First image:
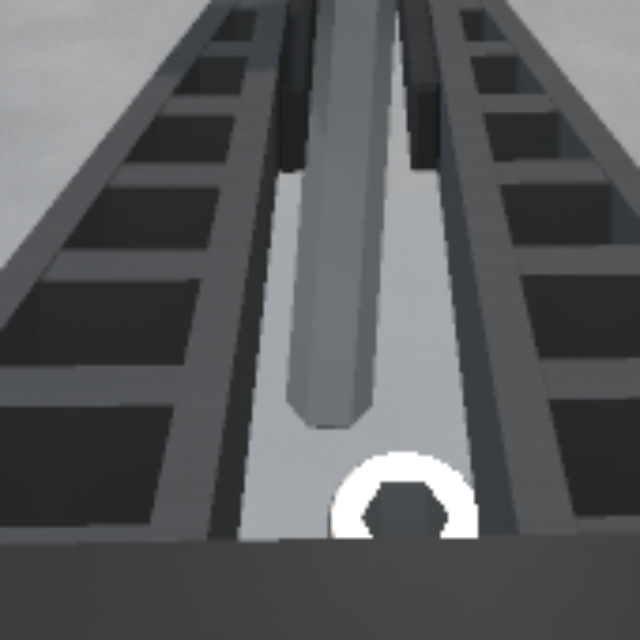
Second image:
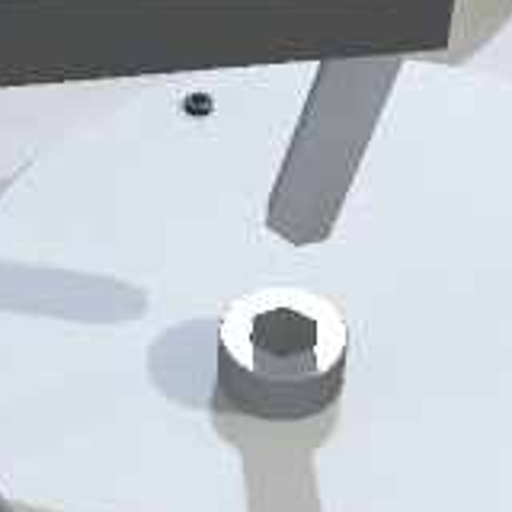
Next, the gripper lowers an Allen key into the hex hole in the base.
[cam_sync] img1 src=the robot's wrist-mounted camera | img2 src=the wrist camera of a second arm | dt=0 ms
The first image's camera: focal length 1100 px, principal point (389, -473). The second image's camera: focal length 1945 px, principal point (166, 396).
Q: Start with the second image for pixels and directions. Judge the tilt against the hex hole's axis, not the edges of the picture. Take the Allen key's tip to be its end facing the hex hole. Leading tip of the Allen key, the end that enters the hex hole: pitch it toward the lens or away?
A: Toward the lens

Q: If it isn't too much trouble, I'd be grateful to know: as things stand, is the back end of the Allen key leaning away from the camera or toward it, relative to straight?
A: Toward

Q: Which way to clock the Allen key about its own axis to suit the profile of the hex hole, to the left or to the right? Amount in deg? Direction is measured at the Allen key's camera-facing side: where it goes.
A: 0°

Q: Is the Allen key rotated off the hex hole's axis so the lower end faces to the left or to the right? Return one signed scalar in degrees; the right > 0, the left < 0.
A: -12

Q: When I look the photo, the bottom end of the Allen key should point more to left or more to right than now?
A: right

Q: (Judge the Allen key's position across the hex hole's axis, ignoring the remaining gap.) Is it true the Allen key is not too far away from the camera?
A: No

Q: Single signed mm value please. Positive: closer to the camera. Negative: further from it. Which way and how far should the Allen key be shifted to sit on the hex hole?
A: 8.1
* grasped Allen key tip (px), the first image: (328, 408)
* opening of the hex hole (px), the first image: (405, 516)
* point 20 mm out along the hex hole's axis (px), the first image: (407, 328)
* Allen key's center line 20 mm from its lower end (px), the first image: (342, 199)
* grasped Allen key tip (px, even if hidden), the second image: (296, 222)
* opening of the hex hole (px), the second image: (283, 331)
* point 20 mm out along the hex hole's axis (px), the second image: (292, 213)
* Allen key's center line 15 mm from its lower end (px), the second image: (330, 138)
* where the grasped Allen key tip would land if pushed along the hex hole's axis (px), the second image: (291, 286)
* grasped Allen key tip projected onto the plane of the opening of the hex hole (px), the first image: (327, 512)

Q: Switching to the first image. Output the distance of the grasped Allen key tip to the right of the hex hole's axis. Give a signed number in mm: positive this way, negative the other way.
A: -8.1

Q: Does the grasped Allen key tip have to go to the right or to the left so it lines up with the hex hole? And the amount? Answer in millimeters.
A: 8.1 mm right

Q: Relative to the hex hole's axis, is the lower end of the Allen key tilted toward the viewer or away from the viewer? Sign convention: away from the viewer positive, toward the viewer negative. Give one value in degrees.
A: -12

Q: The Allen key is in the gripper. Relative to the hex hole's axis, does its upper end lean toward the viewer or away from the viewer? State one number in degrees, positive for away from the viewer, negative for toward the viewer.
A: 12
